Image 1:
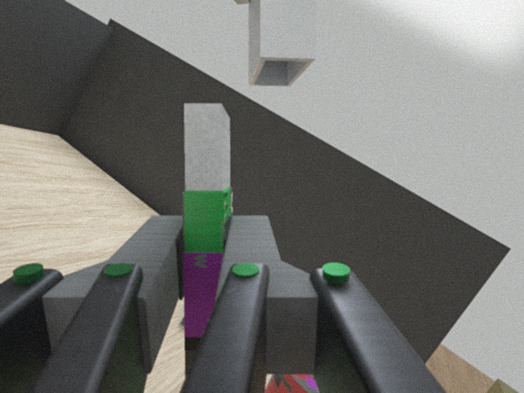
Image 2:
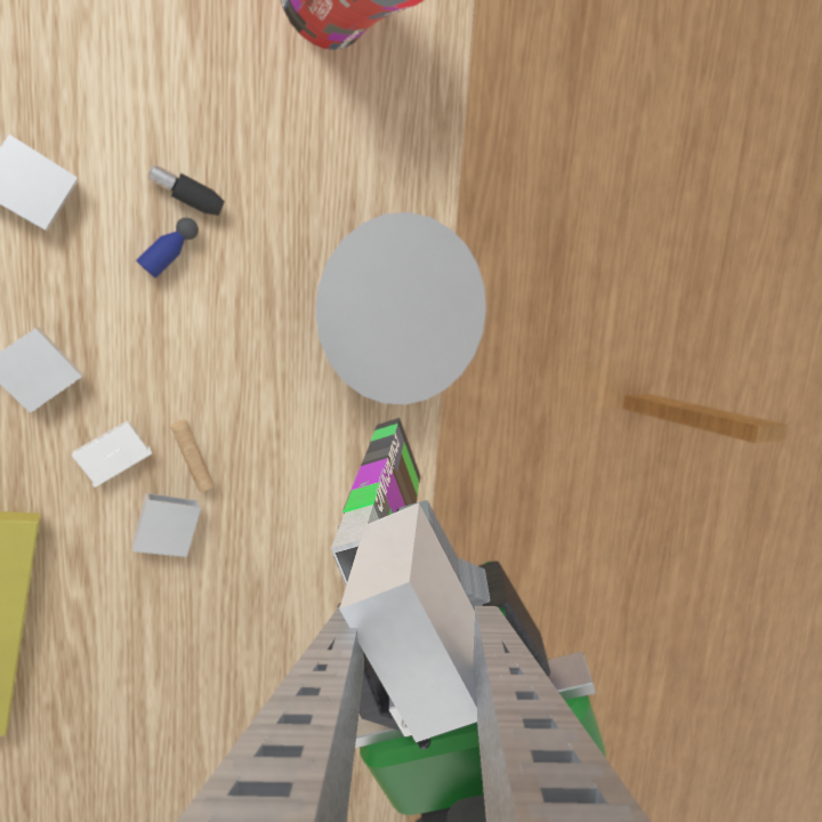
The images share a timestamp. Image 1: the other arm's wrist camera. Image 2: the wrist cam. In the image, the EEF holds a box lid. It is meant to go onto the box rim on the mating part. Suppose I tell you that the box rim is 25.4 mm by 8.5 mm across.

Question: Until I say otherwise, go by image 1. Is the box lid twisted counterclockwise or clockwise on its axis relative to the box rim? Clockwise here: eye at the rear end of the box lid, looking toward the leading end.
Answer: Counterclockwise
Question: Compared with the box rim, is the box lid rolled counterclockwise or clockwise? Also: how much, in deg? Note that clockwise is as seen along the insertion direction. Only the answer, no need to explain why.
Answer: 7° counterclockwise
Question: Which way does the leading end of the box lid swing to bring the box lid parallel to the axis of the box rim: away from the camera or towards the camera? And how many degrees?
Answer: 0°
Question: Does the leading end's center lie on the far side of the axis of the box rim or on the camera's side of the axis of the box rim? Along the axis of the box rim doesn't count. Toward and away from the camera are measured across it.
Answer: Far side
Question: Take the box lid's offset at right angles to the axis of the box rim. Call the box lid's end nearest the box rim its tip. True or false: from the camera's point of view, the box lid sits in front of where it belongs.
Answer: False
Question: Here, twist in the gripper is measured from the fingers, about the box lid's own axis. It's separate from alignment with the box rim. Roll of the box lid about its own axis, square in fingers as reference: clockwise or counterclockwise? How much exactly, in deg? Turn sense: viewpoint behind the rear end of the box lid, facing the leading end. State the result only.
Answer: 26° counterclockwise
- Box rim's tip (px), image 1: (209, 111)
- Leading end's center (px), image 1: (277, 74)
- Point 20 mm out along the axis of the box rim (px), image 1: (209, 32)
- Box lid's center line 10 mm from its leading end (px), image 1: (277, 37)
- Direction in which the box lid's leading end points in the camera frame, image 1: [0.00, 1.00, 0.07]
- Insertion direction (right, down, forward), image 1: [0.00, 1.00, 0.07]
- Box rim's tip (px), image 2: (364, 587)
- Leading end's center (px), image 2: (421, 569)
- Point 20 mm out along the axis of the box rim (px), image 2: (351, 638)
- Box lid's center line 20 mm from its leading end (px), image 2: (416, 624)
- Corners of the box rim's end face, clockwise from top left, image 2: (330, 548), (363, 538), (397, 625), (366, 633)
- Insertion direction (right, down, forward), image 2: [0.07, -0.27, 0.96]
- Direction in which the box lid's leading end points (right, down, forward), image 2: [0.07, -0.27, 0.96]
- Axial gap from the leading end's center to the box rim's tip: 11.1 mm
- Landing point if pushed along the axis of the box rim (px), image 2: (423, 545)
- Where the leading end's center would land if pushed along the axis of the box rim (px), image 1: (277, 115)
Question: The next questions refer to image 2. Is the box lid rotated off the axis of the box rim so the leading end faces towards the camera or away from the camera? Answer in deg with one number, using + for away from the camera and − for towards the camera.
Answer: 0
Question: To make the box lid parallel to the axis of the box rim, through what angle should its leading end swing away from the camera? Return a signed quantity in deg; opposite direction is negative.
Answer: 0
